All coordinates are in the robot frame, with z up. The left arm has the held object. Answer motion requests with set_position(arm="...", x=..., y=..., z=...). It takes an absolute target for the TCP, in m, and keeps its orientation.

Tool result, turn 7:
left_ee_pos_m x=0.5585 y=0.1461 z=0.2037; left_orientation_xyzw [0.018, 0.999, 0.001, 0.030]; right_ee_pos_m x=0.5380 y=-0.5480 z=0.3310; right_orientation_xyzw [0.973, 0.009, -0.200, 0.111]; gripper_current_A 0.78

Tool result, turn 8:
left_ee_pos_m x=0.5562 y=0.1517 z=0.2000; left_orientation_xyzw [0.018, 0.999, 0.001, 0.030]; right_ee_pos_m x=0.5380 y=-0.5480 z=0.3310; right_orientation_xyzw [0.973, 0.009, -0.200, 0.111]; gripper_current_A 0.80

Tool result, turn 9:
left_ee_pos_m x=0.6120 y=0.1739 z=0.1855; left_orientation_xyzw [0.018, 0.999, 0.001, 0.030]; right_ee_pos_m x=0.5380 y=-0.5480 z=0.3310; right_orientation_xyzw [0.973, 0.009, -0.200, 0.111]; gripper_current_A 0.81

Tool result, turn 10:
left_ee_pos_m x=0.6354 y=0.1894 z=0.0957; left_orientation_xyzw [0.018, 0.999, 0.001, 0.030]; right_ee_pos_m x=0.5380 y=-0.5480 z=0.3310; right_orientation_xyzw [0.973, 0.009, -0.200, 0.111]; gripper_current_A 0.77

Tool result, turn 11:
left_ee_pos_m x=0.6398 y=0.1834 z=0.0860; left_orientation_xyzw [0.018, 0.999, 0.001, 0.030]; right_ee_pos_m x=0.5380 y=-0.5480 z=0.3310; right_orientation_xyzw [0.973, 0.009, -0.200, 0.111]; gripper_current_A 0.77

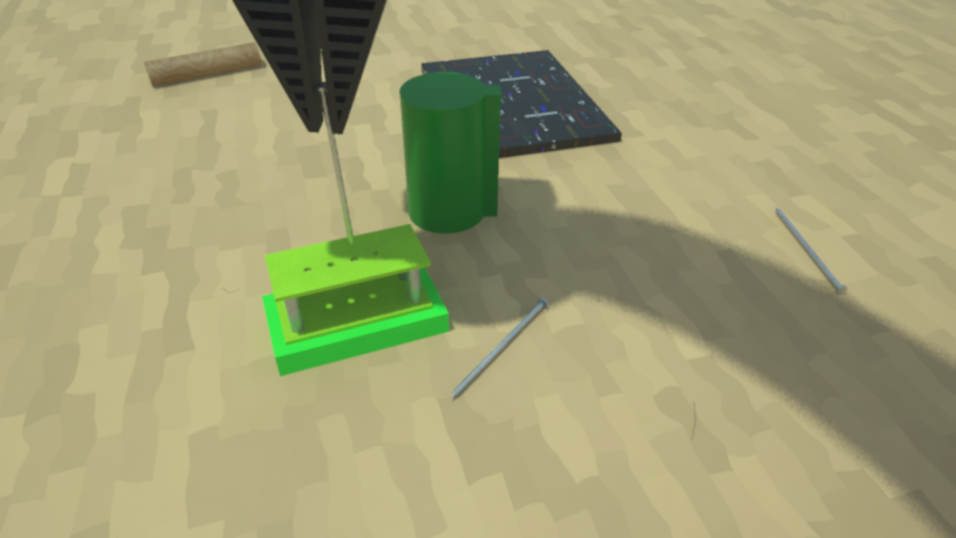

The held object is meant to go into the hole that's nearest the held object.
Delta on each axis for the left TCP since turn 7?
x=0.0813 y=0.0373 z=-0.1177

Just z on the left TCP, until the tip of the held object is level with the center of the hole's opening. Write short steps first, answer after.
Now at x=0.6398 y=0.1834 z=0.0860
Move by x=0.0000 y=0.0000 z=-0.0064
x: 0.6398 + 0.0000 = 0.6398
y: 0.1834 + 0.0000 = 0.1834
z: 0.0860 - 0.0064 = 0.0796
Answer: set_position(arm="left", x=0.6398, y=0.1834, z=0.0796)
